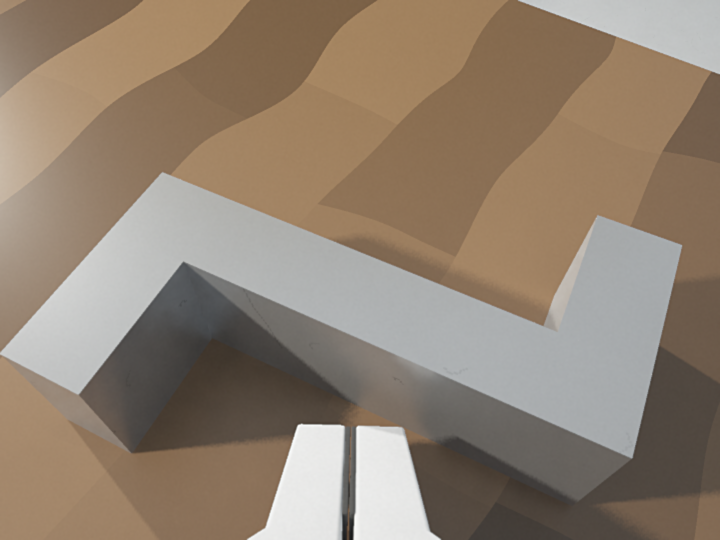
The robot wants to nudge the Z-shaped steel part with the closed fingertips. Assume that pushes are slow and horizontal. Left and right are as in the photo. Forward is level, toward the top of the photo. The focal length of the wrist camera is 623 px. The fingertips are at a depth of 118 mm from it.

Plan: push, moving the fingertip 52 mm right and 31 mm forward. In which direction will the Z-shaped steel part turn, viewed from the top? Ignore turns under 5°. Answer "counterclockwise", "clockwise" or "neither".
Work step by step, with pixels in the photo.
The push goes from (350, 459) to (589, 318).
In the photo, it goes mostly right.
The center of mass is at (362, 335). Projected to the push's height, it's at (362, 347).
The push's line passes below the center of mass.
Pushing right, below the center of mass, turns it counterclockwise.
Answer: counterclockwise
